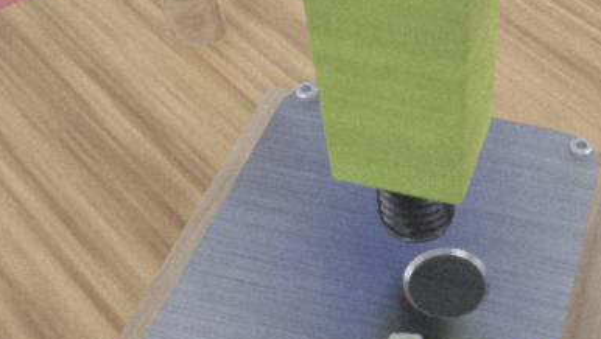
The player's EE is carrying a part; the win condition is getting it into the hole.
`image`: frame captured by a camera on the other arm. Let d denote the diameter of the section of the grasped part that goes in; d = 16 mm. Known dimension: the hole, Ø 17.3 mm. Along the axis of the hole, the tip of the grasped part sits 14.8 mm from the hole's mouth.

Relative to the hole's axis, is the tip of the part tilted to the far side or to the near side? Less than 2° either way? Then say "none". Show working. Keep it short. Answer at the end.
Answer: Tip at [416, 215]
30 mm back along its center line: [412, 101]
If it were straight, that would be at [412, 101]
The difference has a component of 0.0 px to the far side
At about 3.9 px/mm, that's 0.0 / 3.9 = 0.0 mm
Its tail end leans asin(0.0 / 30) = 0° that way
=> none
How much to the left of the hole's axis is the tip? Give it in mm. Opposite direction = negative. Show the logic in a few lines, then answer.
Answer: Tip at [416, 215], hole at [446, 282]
Gap along the axis ≈ 14.8 mm
Pushed straight in, it lands at [418, 259]
Its miss has a component of 28.1 px left
Scale that way ≈ 4.48 px/mm
Offset = 28.1 / 4.48 = 6.3 mm
=> 6.3
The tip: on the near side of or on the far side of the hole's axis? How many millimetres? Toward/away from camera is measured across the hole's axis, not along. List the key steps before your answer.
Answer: Tip at [416, 215], hole at [446, 282]
Gap along the axis ≈ 14.8 mm
Pushed straight in, it lands at [418, 259]
Its miss has a component of 22.8 px to the far side
Scale that way ≈ 3.58 px/mm
Offset = 22.8 / 3.58 = 6.4 mm
=> far side, 6.4 mm
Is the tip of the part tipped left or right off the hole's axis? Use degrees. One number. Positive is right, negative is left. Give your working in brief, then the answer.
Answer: Tip at [416, 215]
30 mm back along its center line: [412, 101]
If it were straight, that would be at [412, 101]
The difference has a component of 0.0 px right
At about 5.75 px/mm, that's 0.0 / 5.75 = 0.0 mm
Its tail end leans asin(0.0 / 30) = 0° that way
=> 0
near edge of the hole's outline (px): [447, 314]
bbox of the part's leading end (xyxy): [382, 190, 451, 242]
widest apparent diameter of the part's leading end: 69 px
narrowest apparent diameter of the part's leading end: 52 px
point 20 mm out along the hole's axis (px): [447, 222]
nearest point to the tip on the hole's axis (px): [447, 239]
